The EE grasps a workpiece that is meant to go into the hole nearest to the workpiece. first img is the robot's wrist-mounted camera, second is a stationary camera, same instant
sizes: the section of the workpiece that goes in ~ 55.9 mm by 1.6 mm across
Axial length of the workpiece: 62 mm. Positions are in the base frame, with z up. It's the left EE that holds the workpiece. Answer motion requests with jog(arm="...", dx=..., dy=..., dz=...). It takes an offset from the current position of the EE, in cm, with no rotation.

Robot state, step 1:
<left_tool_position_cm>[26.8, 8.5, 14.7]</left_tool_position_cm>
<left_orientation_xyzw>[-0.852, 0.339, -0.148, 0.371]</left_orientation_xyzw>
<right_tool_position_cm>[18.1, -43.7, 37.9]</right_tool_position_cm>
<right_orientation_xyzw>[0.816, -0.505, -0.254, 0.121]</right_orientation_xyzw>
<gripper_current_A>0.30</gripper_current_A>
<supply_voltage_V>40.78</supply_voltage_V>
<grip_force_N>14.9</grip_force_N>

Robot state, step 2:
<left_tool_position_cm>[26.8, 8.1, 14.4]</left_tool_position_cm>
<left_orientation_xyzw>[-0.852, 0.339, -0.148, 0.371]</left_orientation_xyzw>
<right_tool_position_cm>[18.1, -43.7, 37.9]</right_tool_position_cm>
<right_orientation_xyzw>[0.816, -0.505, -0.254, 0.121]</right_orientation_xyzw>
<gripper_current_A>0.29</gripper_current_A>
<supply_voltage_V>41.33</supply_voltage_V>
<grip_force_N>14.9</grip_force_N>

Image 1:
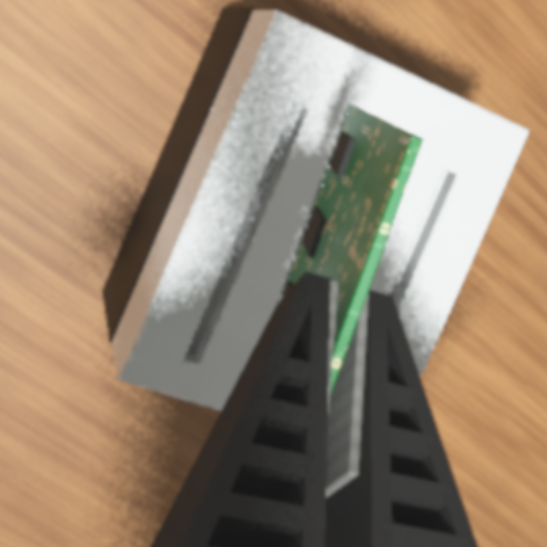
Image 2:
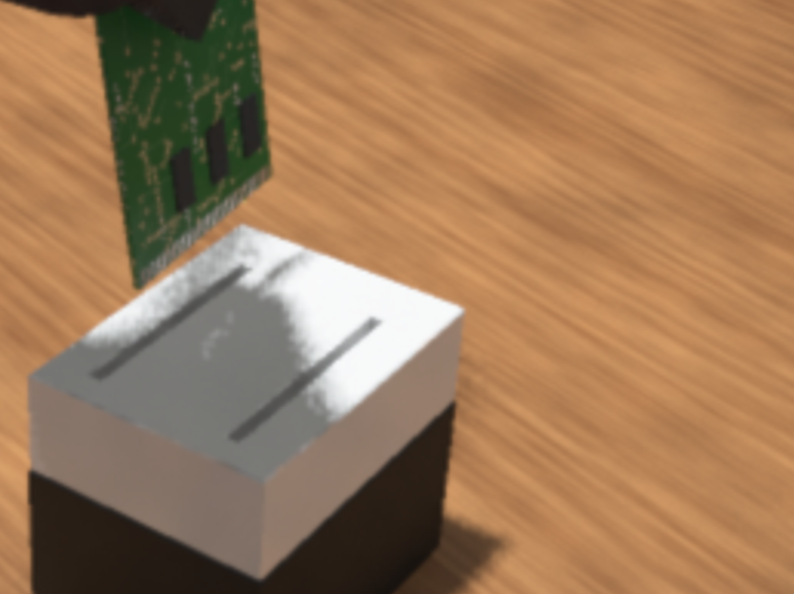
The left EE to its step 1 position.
jog(arm="left", dx=0.0, dy=0.4, dz=0.3)
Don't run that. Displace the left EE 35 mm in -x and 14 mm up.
jog(arm="left", dx=-3.5, dy=0.0, dz=1.4)
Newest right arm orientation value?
[0.816, -0.505, -0.254, 0.121]
